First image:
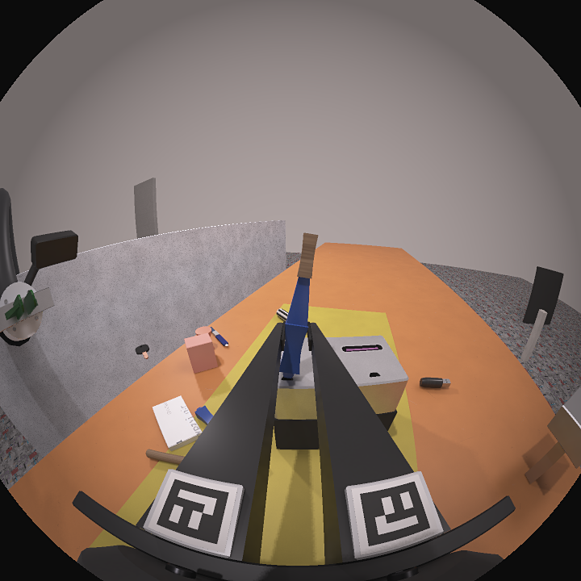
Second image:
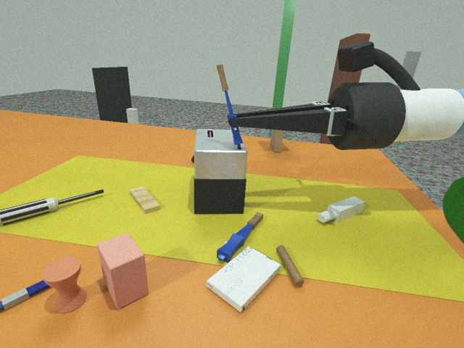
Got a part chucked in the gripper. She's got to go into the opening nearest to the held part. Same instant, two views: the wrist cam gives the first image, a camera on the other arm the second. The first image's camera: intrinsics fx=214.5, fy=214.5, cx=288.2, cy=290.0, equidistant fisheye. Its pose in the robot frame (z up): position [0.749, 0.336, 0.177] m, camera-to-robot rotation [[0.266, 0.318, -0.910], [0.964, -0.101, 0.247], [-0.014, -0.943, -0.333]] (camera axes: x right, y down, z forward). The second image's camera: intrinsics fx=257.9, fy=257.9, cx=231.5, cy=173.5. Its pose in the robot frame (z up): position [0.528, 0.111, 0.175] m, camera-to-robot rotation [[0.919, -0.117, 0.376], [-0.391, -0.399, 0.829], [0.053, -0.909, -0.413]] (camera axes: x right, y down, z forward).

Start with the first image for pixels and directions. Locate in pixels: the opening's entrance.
(287, 378)
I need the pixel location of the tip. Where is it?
(287, 377)
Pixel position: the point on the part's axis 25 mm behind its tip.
(293, 340)
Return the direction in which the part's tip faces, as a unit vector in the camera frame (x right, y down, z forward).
[-0.15, 0.99, 0.06]
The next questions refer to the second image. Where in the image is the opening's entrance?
(239, 148)
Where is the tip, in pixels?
(239, 147)
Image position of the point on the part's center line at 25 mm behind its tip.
(234, 126)
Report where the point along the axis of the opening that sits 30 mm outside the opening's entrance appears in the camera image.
(241, 122)
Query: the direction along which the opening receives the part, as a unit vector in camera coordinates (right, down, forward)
[-0.05, 0.91, 0.41]
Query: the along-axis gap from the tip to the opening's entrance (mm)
1 mm
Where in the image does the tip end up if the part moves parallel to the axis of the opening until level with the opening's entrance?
(239, 148)
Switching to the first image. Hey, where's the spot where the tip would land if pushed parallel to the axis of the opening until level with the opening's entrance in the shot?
(287, 377)
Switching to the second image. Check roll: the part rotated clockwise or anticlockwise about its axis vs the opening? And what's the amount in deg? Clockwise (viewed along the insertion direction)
Unclear from this view: probably between 13° clockwise and 18° anticlockwise. A closer look or another angle would help.
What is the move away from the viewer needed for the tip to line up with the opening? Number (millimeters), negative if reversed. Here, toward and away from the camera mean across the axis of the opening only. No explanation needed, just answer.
0
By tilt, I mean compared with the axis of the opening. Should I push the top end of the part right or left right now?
Right
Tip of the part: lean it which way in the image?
Left
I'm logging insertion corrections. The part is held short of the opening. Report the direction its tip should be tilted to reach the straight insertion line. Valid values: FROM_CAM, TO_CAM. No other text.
FROM_CAM
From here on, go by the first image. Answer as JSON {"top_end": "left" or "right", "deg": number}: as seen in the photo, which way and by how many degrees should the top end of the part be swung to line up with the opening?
{"top_end": "left", "deg": 10}
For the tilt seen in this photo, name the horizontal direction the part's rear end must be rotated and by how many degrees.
Left, 10°
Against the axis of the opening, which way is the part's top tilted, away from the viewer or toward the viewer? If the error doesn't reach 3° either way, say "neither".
away
